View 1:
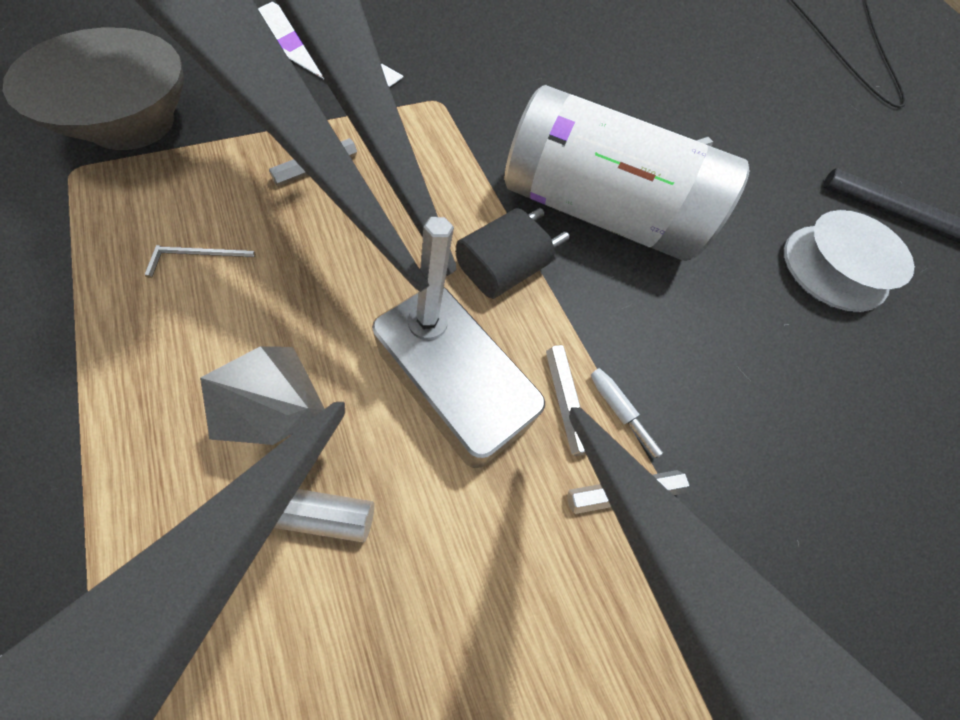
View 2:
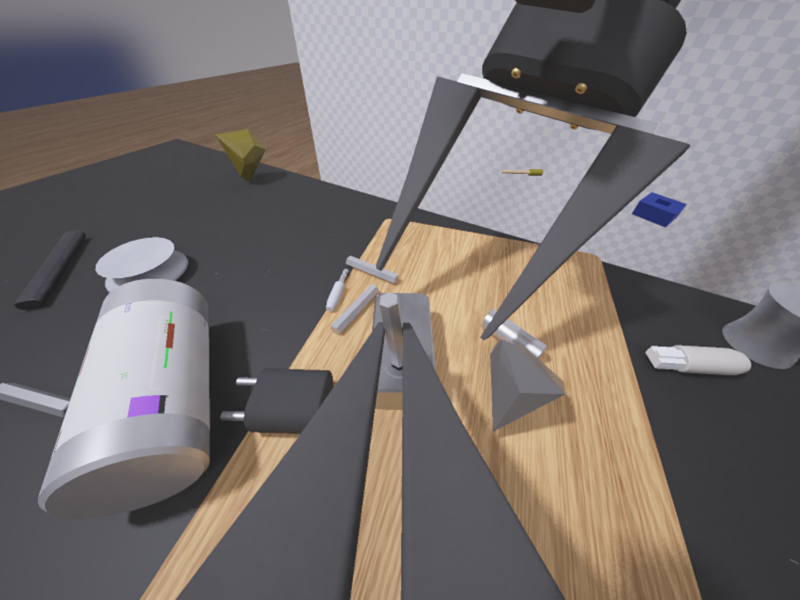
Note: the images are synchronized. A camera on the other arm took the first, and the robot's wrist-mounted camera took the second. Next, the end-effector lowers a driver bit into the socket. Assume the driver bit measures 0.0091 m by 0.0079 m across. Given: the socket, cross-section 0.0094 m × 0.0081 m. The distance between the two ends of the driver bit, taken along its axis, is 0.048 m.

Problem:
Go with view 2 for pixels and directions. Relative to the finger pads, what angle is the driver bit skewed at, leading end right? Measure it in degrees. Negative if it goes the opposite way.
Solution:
+6.0
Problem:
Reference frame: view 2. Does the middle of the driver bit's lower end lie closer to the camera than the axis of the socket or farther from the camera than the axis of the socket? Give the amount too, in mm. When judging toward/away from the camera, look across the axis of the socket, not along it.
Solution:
0.0 mm
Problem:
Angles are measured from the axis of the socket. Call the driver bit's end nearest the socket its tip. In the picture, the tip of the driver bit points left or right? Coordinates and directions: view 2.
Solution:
right
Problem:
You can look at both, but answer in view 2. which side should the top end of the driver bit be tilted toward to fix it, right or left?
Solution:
right
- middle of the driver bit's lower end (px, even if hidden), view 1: (427, 317)
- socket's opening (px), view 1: (427, 320)
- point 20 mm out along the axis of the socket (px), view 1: (427, 291)
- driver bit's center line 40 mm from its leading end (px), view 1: (436, 244)
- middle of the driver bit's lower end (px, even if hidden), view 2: (399, 360)
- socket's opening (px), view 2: (399, 363)
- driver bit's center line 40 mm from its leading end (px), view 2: (390, 311)
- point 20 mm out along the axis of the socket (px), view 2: (399, 341)
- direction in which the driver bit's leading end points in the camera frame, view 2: [0.08, 0.71, 0.70]
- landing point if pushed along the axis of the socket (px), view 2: (399, 363)
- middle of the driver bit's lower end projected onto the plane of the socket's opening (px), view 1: (427, 320)
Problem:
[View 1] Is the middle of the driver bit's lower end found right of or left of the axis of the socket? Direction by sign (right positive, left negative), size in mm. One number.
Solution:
-0.1
